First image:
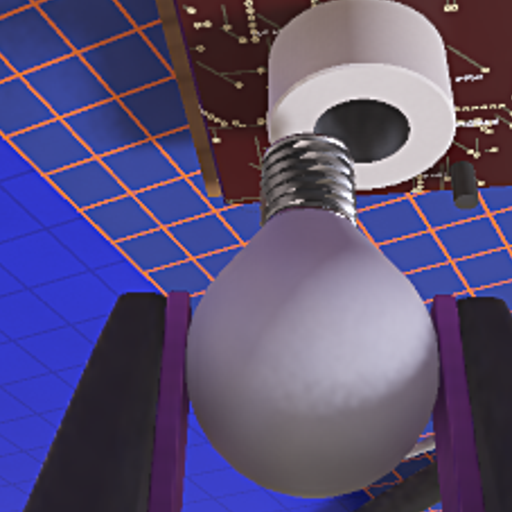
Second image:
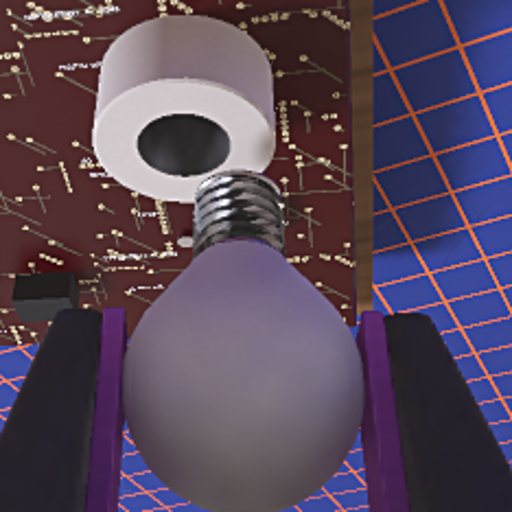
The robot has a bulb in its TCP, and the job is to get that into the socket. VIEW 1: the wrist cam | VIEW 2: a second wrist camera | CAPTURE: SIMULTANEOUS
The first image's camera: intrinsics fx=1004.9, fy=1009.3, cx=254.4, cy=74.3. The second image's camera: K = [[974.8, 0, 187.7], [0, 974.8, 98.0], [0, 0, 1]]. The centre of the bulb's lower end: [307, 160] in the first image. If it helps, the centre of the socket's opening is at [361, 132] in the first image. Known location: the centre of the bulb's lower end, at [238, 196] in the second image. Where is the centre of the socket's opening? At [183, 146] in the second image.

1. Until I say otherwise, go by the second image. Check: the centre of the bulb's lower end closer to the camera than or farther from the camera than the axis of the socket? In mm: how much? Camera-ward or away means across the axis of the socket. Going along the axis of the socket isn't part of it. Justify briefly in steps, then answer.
The second image: leading end at [238, 196], socket at [183, 146]
The first image: leading end at [307, 160], socket at [361, 132]
Let g be the gap along the axis, d the offset away from the second image's camera, and s the offset to the right in the second image
s ≈ 7.4 mm
In the second image it looks 6.5 mm out along the axis: 0.74 g + 0.67 d - 0.02 s = 6.5
In the first image it looks 3.1 mm out along the axis: 0.75 g - 0.66 d - 0.07 s = 3.1
Solving: g = 6.9 mm, d = 2.3 mm
Answer: farther, 2.3 mm
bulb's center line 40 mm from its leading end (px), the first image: [313, 473]
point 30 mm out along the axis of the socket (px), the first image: [375, 332]
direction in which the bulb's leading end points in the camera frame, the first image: [0.02, -0.72, 0.70]
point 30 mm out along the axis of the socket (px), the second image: [177, 338]
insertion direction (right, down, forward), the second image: [0.02, -0.71, 0.71]
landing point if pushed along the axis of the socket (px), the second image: [237, 157]
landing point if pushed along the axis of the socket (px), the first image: [306, 120]

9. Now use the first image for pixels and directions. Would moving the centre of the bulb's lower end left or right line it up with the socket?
right

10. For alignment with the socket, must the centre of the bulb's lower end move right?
yes
